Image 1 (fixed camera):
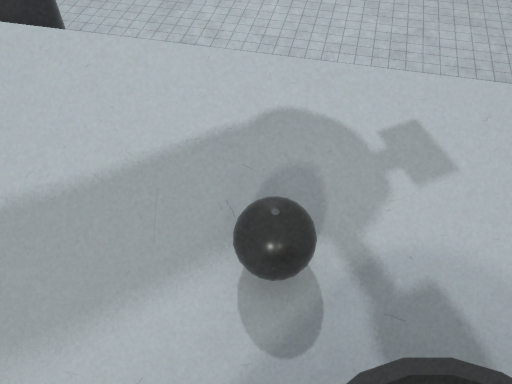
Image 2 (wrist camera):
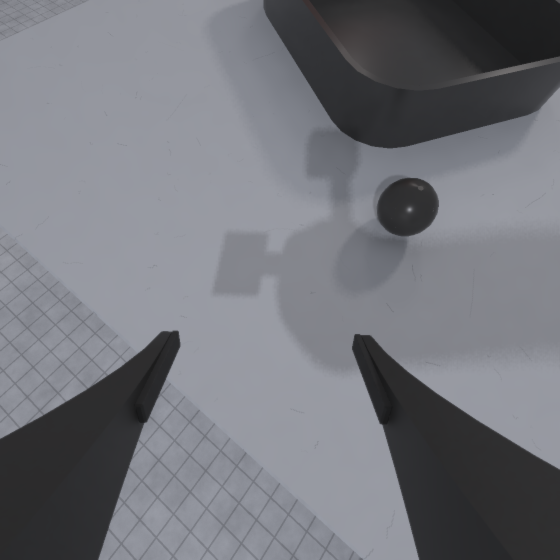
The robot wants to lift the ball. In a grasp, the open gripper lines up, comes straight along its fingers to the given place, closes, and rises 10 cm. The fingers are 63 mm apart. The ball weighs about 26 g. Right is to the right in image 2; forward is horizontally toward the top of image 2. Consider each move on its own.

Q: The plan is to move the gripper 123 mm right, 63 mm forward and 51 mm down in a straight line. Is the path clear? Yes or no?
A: Yes

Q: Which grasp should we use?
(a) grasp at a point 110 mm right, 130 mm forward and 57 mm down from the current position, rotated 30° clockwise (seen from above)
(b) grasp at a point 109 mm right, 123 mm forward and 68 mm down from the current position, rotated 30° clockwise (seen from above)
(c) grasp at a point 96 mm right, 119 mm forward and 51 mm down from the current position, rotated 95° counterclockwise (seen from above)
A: (b)

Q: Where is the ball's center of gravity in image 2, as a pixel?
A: (406, 207)

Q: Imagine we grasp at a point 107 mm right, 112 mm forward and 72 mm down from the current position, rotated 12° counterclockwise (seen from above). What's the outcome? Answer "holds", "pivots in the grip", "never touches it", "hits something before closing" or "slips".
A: holds

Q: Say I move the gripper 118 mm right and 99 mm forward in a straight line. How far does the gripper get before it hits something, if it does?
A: All the way

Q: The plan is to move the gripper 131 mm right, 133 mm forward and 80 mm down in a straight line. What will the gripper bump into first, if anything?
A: The ball
